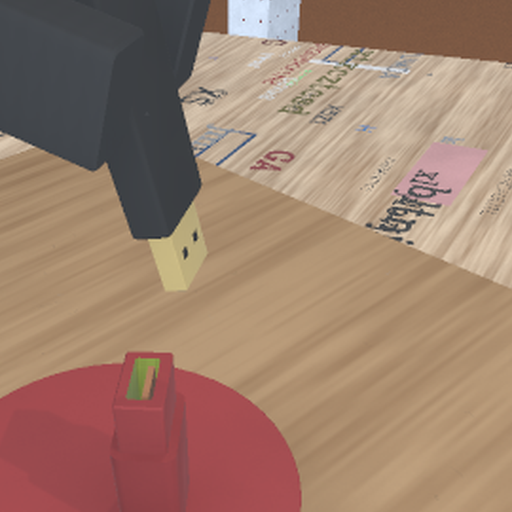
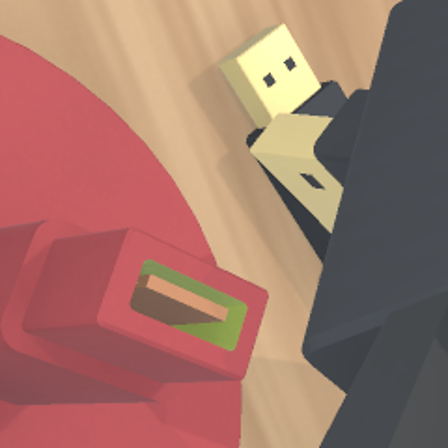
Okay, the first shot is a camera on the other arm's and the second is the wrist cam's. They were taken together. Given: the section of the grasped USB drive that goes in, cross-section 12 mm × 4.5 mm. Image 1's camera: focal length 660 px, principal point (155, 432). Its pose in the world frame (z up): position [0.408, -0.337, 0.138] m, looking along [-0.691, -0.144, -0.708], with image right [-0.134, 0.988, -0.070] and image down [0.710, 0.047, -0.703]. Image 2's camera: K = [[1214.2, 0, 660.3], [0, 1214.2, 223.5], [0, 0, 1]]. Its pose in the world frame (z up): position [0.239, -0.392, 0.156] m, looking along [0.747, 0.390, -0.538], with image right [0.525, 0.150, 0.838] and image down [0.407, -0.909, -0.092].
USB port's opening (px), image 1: (143, 378)
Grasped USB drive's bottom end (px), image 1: (186, 272)
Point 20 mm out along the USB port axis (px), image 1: (134, 293)
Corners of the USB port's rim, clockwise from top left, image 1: (135, 357), (160, 358), (152, 400), (125, 399)
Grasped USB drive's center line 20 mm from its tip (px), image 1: (155, 168)
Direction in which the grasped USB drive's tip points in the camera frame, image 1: [0.29, 0.69, 0.66]
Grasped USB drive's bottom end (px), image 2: (305, 174)
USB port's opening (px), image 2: (191, 306)
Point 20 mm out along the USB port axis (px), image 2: (330, 294)
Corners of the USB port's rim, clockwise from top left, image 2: (145, 257), (248, 304), (234, 352), (127, 308)
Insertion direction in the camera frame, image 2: [-0.84, 0.09, 0.54]
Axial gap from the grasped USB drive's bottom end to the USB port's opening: 20.4 mm
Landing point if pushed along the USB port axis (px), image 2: (164, 198)
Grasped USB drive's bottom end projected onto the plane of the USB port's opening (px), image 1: (190, 359)

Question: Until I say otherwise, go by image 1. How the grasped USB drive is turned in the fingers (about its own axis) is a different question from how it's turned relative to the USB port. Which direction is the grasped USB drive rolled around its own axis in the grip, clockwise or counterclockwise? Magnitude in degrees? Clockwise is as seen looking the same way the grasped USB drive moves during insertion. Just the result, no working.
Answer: 0°

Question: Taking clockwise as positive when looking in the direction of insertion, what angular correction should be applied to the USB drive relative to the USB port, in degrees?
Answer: -14°

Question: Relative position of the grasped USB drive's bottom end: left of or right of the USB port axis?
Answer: Right

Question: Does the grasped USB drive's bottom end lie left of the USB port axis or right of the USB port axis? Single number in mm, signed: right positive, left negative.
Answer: +9.8

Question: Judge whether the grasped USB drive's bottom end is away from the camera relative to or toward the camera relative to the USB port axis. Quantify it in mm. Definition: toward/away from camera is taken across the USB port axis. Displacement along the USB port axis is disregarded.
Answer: 4.9 mm away

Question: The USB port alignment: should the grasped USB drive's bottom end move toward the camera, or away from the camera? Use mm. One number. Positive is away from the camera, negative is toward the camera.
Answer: -4.9

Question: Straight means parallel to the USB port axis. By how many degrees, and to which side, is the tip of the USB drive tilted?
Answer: 13° to the right

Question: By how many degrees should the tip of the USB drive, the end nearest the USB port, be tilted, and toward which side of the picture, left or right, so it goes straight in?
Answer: 13° to the left

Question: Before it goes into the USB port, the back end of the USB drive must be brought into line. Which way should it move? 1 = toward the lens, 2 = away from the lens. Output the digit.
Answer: 1

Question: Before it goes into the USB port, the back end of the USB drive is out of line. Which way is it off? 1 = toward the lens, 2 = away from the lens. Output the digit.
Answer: 2
